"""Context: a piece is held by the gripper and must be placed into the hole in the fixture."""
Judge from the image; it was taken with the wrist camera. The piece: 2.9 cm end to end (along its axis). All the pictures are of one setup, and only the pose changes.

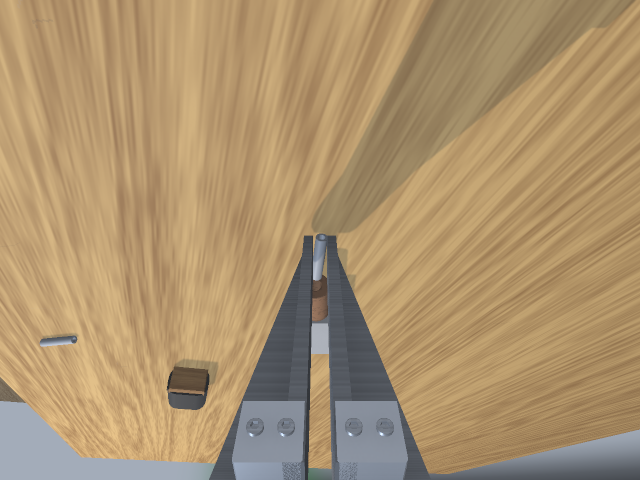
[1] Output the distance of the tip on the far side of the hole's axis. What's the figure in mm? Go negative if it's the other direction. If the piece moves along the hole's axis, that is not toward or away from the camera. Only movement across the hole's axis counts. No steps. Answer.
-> 1
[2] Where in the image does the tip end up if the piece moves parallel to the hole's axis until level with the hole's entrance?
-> (316, 283)
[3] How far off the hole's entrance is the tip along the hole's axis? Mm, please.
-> 8 mm

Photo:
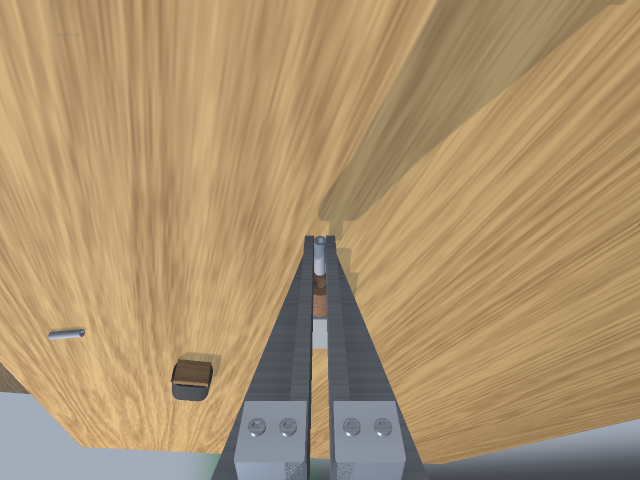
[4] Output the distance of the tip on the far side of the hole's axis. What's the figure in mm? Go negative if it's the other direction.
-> 0
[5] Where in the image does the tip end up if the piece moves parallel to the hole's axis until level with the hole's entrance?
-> (319, 283)
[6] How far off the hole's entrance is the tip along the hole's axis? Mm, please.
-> 14 mm

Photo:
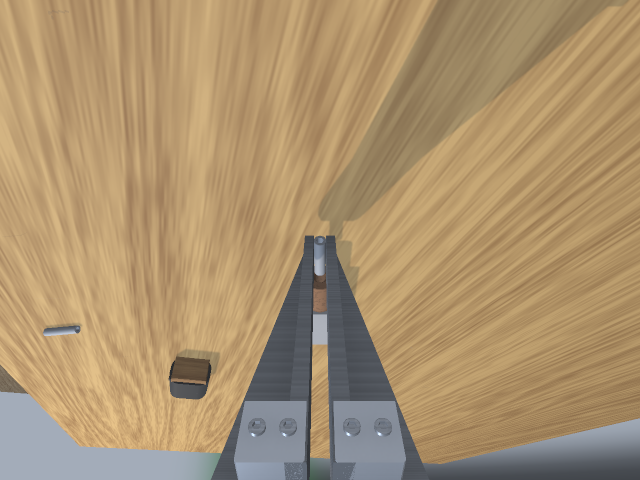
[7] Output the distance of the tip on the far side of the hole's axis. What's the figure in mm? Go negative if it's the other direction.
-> 0
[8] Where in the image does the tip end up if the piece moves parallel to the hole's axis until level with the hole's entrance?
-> (320, 276)
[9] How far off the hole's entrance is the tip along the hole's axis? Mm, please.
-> 7 mm

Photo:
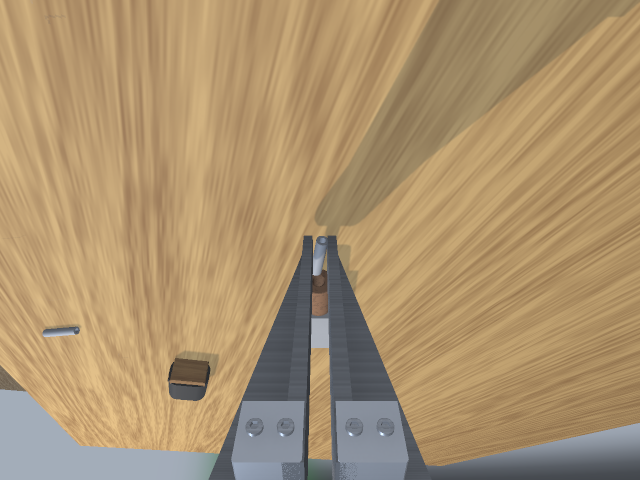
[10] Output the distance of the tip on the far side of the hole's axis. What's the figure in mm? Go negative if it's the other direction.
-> 2
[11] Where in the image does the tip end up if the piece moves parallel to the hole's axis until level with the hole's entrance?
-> (316, 277)
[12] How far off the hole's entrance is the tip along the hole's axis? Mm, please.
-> 8 mm
